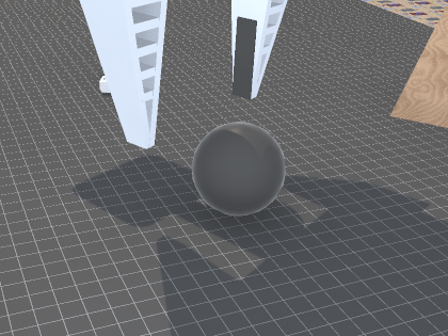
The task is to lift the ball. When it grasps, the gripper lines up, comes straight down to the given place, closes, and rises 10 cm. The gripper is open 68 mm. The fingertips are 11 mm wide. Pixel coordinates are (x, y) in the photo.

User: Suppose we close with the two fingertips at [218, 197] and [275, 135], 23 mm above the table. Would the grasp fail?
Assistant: No
